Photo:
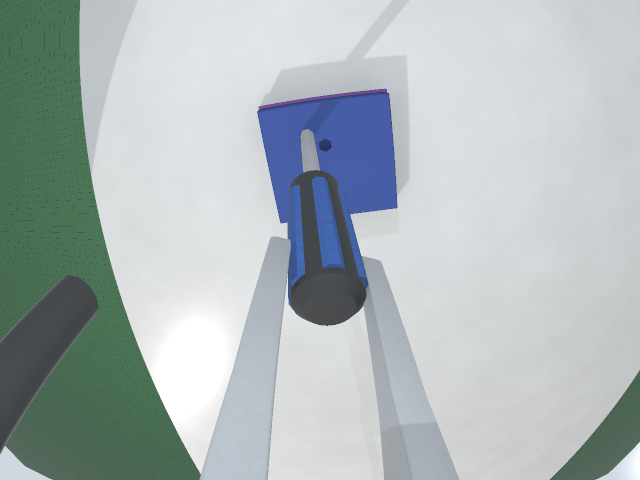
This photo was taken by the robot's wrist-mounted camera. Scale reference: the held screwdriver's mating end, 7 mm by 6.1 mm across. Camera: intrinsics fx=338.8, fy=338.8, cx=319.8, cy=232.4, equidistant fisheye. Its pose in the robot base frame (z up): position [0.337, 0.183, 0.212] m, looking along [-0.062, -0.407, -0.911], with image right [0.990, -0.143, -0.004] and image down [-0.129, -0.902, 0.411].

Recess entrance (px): (325, 145)
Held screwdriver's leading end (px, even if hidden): (306, 134)
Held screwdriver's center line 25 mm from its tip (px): (309, 153)
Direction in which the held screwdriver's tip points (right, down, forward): [-0.08, -0.60, 0.79]
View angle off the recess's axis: 14 degrees
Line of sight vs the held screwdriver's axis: 21 degrees
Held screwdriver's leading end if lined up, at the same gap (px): (325, 145)
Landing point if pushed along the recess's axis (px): (306, 134)
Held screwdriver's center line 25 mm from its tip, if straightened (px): (305, 145)

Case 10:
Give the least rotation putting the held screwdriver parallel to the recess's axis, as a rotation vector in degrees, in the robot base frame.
[-9, -3, 0]

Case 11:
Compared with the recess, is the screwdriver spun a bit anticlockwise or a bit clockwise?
clockwise

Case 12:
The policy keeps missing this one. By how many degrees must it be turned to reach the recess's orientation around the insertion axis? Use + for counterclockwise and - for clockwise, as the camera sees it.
23°

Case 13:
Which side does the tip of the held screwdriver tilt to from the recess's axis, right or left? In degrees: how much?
4 degrees left

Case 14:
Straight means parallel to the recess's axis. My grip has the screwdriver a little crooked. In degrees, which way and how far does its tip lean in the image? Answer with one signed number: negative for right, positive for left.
4°

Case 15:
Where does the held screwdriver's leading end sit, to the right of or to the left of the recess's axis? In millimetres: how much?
9.8 mm left

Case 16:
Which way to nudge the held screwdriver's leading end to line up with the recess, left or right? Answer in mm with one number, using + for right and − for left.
+9.8

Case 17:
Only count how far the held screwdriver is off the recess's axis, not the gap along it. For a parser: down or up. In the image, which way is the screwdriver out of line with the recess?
up

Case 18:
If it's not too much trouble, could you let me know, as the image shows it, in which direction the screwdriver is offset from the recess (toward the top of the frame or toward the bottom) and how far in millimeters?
Toward the top of the frame, 6.2 mm

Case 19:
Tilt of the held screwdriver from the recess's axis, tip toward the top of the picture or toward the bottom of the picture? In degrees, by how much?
8 degrees up

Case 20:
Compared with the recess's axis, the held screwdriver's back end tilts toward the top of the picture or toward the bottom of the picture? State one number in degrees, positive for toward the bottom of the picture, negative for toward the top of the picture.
+8

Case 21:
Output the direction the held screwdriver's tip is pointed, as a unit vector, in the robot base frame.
[-0.05, 0.23, -0.97]

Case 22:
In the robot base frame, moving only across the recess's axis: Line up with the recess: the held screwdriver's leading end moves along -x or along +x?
+x
